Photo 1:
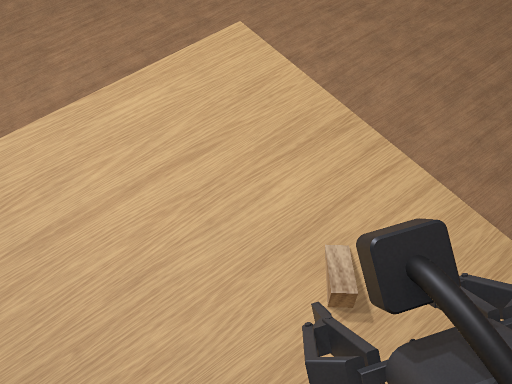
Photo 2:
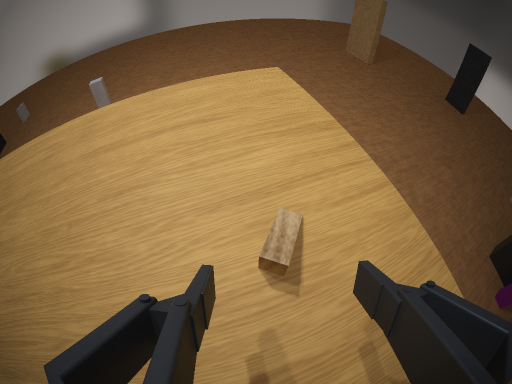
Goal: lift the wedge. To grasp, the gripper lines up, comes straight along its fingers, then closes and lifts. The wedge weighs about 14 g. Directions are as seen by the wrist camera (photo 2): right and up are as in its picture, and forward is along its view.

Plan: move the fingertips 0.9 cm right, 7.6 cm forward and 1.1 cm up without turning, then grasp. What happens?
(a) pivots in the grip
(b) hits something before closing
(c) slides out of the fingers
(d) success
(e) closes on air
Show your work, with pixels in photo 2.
Open fingertips: (240, 235) and (330, 234)
Their height above the table: 1.1 cm
Way in: clear.
The fingers overlap it by 3.5 cm from their tips.
Width at the pads: 2.2 cm
Once gripped, the pads press on it head-on.
Weight: about 14 g
Center of mass: (280, 244)
The pads can hold that.
Answer: d

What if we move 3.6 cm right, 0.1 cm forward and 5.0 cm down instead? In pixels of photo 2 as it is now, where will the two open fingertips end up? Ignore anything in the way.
(277, 352) and (389, 335)

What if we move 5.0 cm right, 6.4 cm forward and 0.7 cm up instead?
(290, 243) and (376, 238)

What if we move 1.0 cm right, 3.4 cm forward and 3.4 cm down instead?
(238, 306) and (344, 301)
